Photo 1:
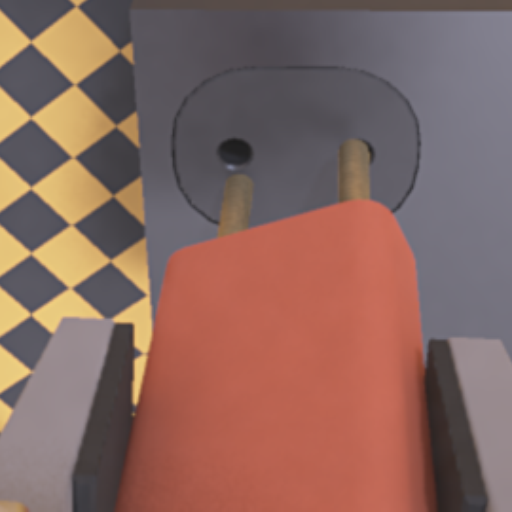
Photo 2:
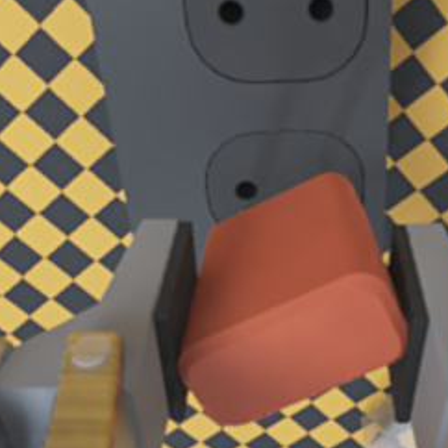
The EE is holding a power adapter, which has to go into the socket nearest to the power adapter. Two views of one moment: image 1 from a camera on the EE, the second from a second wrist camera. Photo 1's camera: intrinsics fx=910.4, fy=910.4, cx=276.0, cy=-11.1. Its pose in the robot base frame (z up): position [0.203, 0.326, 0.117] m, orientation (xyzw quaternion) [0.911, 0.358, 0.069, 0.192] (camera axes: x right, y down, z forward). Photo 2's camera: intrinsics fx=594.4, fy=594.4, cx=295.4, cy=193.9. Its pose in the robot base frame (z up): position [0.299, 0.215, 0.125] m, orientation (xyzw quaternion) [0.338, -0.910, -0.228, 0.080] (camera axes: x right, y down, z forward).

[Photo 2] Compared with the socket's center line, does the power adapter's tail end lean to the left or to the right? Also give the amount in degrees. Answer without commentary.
right, 2°
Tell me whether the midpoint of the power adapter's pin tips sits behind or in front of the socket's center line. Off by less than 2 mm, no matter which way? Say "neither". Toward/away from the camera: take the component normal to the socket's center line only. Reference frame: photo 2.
neither
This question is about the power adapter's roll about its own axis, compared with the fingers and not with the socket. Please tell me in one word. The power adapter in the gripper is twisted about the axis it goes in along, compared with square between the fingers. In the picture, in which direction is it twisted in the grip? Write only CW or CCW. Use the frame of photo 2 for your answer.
CCW
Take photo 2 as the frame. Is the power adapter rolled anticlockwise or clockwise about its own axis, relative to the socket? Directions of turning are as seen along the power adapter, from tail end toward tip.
anticlockwise
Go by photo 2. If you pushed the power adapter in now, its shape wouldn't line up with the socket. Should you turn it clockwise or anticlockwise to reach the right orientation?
Turn it clockwise.
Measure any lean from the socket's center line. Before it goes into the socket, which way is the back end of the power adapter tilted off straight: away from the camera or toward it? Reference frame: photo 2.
The back end is tilted 7° toward the camera.
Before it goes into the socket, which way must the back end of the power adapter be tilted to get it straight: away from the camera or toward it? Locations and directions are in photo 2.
The back end must be tilted 7° away from the camera.
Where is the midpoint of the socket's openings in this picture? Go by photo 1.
[295, 154]
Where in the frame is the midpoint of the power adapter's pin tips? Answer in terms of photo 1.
[295, 165]
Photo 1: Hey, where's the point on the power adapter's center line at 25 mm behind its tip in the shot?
[287, 294]
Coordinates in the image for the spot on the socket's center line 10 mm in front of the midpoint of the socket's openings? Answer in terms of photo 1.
[296, 192]
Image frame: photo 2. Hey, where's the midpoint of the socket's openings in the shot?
[285, 190]
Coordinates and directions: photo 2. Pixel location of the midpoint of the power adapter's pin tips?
[285, 196]
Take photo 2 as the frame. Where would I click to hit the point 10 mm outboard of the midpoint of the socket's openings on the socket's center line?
[284, 210]
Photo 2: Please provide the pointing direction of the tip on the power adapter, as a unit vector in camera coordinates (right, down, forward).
[-0.04, -0.36, 0.93]
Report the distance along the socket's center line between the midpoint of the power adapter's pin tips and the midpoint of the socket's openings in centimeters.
0.30 cm
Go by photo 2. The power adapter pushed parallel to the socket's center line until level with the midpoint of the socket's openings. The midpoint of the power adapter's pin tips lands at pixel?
[285, 190]
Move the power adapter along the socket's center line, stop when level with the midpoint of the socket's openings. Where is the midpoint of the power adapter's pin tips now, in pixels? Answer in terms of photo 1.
[295, 154]
